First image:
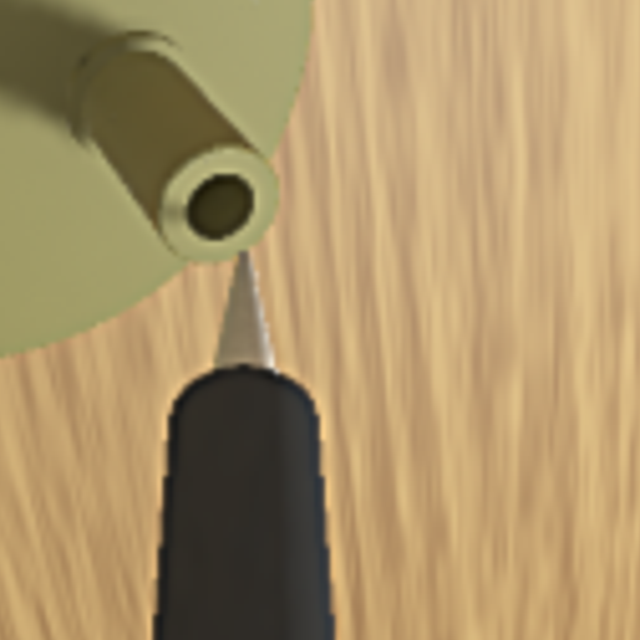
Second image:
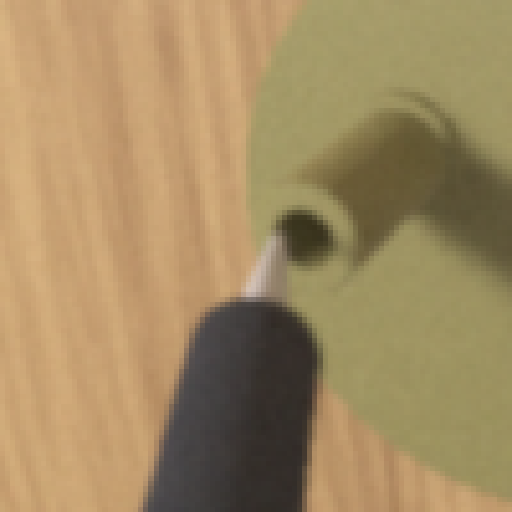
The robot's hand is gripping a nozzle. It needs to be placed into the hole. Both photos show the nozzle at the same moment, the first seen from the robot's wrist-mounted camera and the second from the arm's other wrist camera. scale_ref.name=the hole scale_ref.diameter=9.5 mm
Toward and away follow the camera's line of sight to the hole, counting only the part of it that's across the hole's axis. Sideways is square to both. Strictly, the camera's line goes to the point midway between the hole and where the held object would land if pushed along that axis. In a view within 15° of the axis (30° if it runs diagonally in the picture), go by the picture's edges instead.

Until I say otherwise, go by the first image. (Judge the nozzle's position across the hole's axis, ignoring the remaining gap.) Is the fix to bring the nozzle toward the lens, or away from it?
Toward the lens, 2.7 mm.
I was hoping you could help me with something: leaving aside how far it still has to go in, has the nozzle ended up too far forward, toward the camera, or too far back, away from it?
back
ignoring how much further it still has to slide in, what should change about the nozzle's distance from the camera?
make it closer
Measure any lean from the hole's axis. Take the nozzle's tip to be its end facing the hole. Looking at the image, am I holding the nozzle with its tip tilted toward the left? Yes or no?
No
